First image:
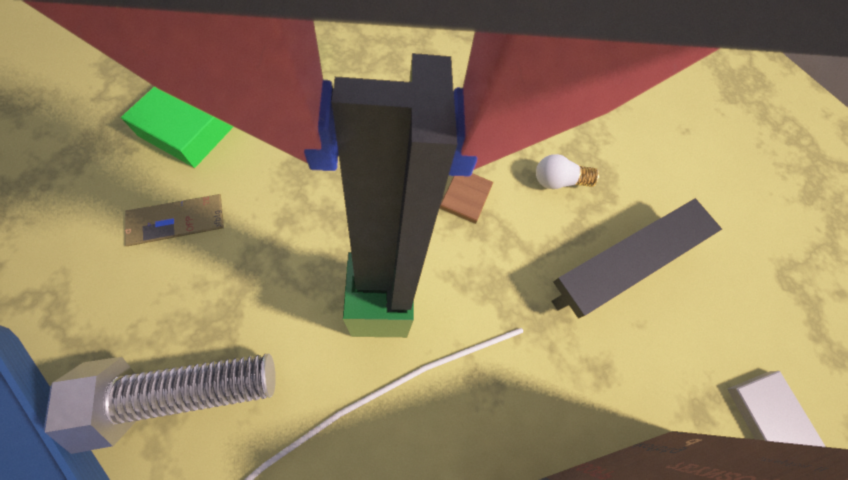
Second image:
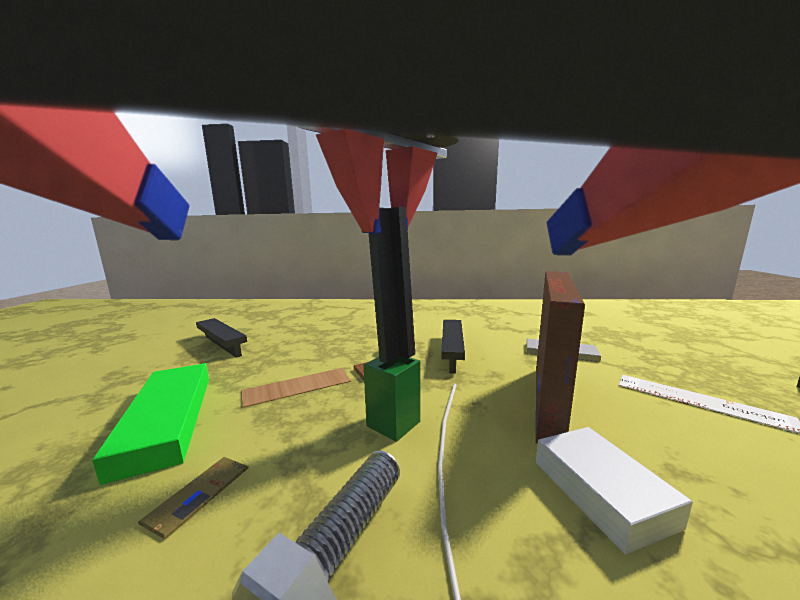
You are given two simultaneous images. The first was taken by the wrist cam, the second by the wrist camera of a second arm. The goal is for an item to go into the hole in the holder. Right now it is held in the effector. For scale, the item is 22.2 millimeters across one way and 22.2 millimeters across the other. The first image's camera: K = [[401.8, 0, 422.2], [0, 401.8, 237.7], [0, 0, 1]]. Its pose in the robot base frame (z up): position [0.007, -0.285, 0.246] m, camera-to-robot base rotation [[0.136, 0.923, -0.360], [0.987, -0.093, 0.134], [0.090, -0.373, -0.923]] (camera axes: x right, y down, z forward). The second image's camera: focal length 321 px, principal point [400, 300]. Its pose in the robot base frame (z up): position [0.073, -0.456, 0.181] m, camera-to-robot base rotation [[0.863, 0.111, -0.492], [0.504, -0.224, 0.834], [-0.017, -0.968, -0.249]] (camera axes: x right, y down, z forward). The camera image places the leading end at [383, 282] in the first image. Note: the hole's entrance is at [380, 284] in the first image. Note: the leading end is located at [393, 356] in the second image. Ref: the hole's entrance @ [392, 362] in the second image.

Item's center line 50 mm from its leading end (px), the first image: [387, 224]
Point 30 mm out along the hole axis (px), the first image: [379, 261]
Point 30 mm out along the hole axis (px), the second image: [391, 321]
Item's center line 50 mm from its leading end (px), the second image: [387, 286]
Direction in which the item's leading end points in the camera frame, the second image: [0.07, 0.98, 0.19]
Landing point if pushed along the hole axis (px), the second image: [393, 361]
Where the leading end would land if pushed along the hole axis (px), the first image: [383, 284]
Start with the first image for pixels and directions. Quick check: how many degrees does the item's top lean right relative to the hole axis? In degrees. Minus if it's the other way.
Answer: 1
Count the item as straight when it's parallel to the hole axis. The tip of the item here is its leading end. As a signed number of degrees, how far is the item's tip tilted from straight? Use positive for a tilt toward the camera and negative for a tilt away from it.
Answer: +4°
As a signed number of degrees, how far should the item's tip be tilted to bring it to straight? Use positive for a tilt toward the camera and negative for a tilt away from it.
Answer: -4°
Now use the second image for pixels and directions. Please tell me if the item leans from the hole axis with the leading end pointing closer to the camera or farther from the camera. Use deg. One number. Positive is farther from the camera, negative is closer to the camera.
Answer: -4
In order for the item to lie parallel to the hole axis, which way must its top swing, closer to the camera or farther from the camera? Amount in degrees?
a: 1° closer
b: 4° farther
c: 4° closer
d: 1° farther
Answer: c
